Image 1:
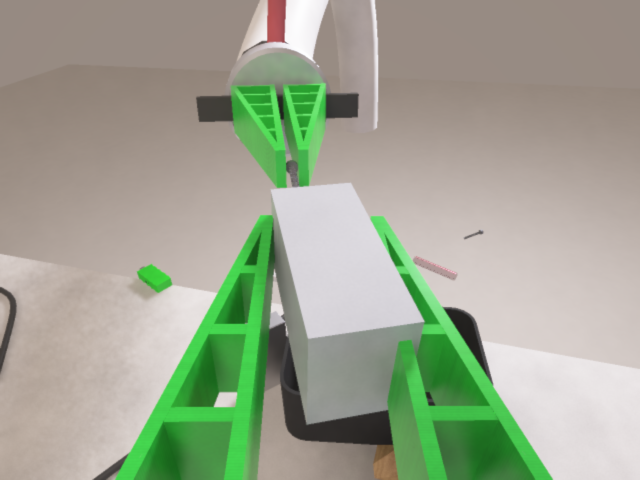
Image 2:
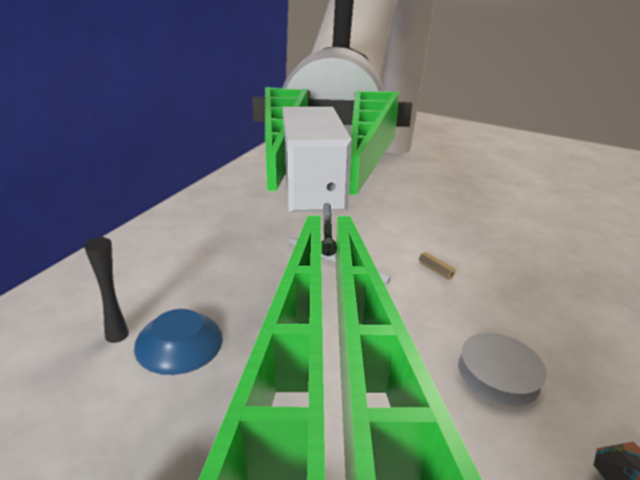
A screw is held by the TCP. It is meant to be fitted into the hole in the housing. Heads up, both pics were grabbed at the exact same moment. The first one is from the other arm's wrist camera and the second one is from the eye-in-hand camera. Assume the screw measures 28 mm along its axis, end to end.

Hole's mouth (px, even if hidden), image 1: [294, 234]
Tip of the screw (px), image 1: [296, 188]
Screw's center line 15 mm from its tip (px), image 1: [293, 175]
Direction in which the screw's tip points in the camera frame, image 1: [0.12, 0.46, -0.88]
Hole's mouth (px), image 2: [331, 187]
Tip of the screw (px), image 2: [326, 205]
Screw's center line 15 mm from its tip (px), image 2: [327, 228]
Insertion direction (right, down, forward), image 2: [-0.10, -0.47, 0.88]
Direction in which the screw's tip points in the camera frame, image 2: [-0.01, -0.60, 0.80]
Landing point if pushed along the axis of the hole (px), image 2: [320, 180]
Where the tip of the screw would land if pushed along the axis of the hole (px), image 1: [308, 225]
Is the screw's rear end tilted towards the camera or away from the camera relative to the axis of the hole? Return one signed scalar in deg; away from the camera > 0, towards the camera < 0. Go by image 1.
10
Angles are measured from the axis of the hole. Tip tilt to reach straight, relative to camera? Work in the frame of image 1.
10° away from the camera.
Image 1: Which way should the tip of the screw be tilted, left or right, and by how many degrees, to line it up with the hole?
Right, 3 degrees
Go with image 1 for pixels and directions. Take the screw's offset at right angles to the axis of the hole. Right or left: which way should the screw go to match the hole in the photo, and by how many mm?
Left, 6 mm
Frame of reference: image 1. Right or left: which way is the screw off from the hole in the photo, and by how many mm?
Right, 6 mm
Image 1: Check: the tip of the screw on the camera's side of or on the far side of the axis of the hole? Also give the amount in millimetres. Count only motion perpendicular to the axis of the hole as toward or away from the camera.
2 mm to the camera's side
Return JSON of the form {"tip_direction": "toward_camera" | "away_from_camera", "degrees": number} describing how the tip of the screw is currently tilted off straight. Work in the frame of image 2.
{"tip_direction": "toward_camera", "degrees": 7}
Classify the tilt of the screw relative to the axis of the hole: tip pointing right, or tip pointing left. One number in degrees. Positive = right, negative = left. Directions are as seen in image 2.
8
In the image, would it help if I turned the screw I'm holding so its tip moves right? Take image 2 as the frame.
No
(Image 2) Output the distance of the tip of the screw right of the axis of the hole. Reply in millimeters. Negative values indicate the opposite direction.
-4
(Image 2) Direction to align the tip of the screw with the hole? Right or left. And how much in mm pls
4 mm right
